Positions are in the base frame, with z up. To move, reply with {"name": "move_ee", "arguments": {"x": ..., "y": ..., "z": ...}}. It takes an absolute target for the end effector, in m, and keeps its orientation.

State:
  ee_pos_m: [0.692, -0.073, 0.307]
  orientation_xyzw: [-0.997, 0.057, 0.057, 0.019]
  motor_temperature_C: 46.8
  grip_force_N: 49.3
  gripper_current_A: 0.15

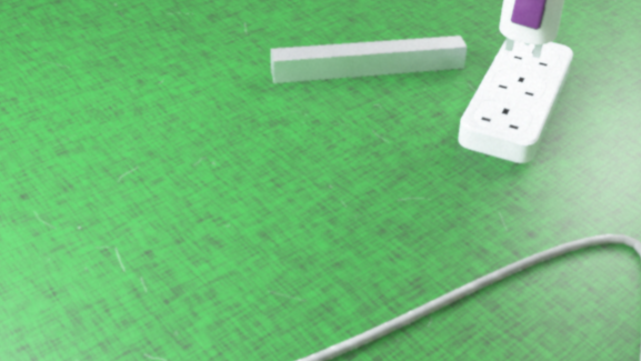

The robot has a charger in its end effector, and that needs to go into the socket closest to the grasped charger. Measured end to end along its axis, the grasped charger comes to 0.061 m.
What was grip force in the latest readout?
49.3 N

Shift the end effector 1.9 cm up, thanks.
{"name": "move_ee", "arguments": {"x": 0.692, "y": -0.073, "z": 0.326}}
